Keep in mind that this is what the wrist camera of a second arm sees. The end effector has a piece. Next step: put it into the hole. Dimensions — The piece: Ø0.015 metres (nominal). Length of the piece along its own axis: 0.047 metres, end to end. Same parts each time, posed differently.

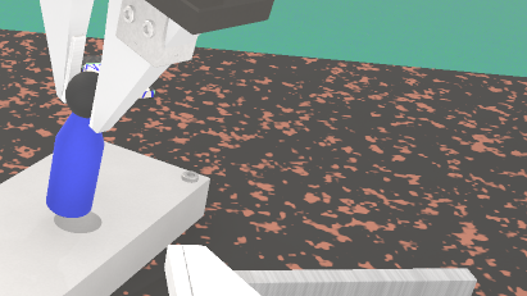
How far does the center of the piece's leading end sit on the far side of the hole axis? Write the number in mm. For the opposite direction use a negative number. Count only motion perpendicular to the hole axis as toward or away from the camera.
-2.2
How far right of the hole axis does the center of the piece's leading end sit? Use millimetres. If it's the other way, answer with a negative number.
-3.4
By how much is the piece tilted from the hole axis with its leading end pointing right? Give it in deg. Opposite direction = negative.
-4.5
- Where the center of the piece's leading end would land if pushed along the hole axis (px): [67, 223]

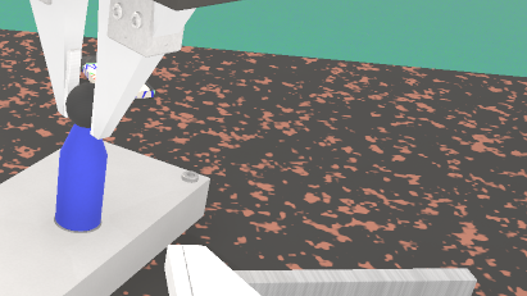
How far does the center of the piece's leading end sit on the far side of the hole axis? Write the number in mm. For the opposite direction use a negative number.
0.0
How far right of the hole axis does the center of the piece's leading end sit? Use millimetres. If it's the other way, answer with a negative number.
0.0
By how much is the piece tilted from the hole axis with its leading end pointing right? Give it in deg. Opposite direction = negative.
0.0
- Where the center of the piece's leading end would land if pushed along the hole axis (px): [77, 220]

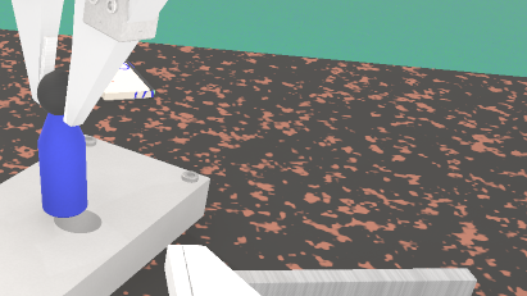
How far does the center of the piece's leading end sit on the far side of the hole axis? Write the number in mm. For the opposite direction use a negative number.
+3.3
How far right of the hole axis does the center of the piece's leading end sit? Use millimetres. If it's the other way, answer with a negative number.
-4.6
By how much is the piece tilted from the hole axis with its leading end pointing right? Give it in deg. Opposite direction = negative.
+6.2
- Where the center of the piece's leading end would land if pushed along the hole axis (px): [64, 214]
